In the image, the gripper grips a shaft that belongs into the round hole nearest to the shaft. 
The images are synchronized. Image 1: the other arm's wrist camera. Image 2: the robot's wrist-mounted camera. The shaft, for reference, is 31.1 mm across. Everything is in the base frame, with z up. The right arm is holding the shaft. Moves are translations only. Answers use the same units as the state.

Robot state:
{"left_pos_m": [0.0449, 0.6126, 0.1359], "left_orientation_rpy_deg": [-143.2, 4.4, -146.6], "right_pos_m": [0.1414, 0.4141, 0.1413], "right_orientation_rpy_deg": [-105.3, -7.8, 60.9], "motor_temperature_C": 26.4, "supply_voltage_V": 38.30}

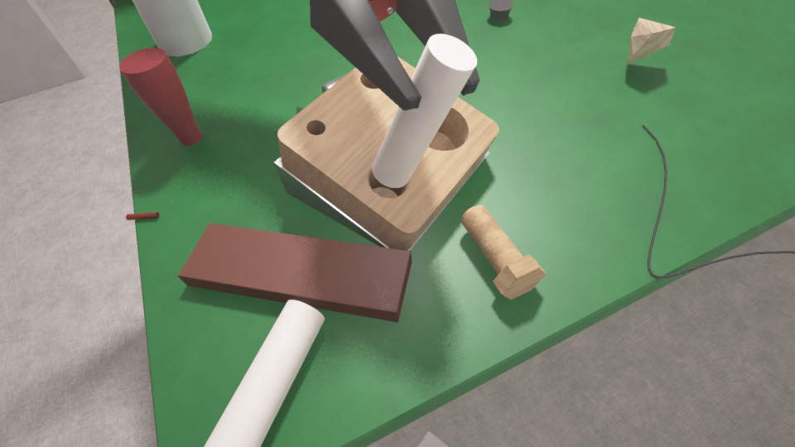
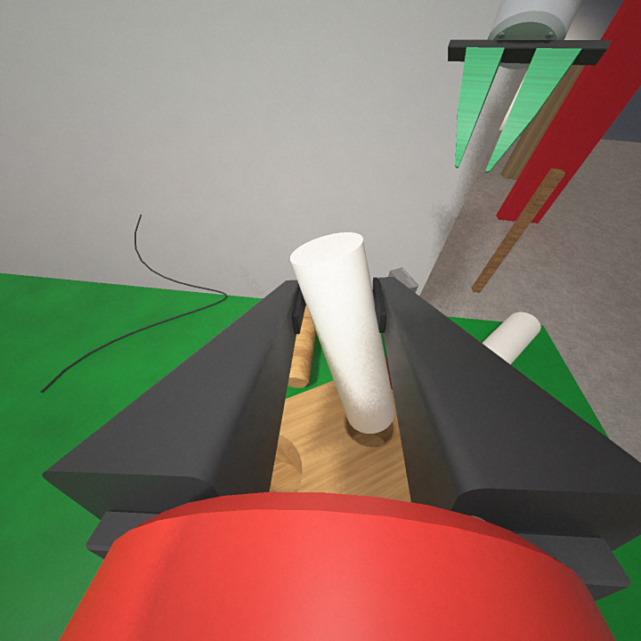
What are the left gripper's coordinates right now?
[0.0449, 0.6126, 0.1359]
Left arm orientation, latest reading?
[-143.2, 4.4, -146.6]
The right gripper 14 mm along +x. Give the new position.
[0.1554, 0.4141, 0.1413]
